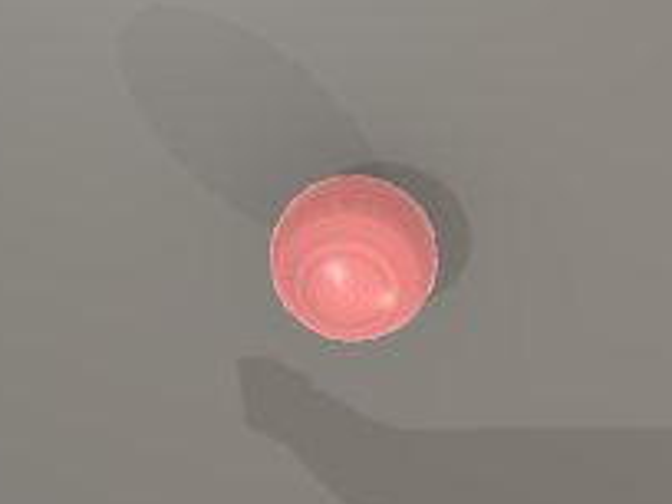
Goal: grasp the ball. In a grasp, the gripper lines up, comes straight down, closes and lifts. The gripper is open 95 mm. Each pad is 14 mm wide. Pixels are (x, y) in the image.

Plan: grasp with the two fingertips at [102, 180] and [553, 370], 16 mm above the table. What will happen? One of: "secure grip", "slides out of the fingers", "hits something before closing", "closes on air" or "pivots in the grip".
secure grip
